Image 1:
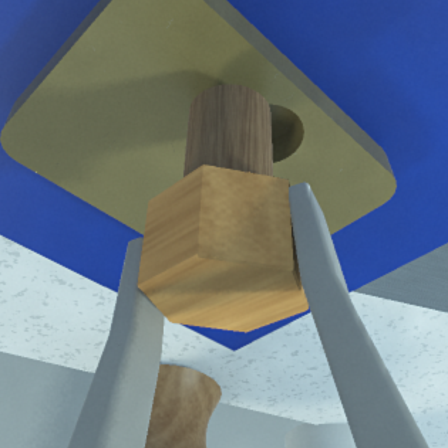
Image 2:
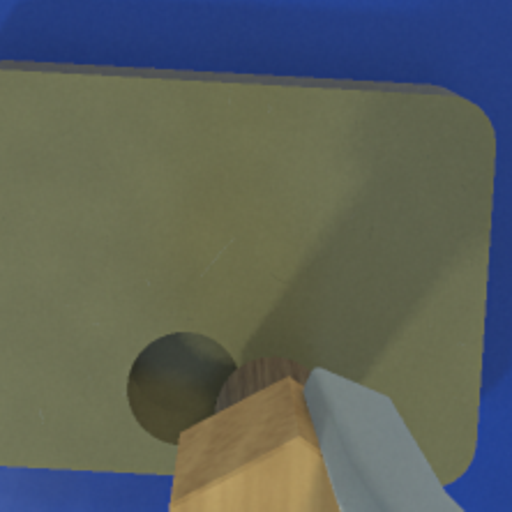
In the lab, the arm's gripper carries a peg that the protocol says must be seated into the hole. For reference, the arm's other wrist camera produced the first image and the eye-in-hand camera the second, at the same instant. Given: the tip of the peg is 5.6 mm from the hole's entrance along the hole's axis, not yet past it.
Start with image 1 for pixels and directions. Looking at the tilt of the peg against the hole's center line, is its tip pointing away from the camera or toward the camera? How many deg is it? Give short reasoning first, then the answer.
If it were straight, the peg would be seen about 35° from end-on
It's seen about 44° from end-on
Its rear end leans 44 - 35 = 9° away from the camera, so its tip points toward the camera
Answer: Toward, 9°

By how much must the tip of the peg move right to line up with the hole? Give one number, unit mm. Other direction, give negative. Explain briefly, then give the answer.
Tip at (229,110), hole at (266,135)
Gap along the axis ≈ 5.6 mm
Pushed straight in, it lands at (229,99)
Its miss has a component of 33.6 px left
Scale that way ≈ 3.17 px/mm
Offset = 33.6 / 3.17 = 10.6 mm
Answer: 10.6

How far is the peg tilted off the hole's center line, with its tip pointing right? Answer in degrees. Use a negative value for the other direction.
3

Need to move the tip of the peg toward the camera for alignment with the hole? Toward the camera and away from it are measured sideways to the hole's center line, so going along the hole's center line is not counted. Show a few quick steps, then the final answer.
Image 1: tip at (229,110), hole at (266,135)
Image 2: tip at (273,414), hole at (184,388)
Let g be the gap along the axis, d the offset away from image 1's camera, and s the offset to the right in image 1
s ≈ -10.6 mm
In image 1 it looks -8.9 mm out along the axis: 0.62 g + 0.78 d + 0.04 s = -8.9
In image 2 it looks 5.3 mm out along the axis: 0.46 g - 0.61 d + 0.64 s = 5.3
Solving: g = 5.8 mm, d = -15.5 mm
Answer: No
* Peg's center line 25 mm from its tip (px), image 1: (228,175)
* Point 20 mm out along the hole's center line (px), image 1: (271,177)
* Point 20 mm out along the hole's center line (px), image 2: (185,443)
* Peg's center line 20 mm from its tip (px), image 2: (278,458)
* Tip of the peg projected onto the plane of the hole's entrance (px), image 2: (270,400)

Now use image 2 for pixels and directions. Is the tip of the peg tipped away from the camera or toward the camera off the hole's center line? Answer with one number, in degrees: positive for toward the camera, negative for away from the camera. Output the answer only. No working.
-9

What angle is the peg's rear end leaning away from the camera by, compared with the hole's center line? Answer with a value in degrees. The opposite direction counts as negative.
-9

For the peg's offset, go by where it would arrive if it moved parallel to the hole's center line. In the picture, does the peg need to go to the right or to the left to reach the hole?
It needs to go to the left.
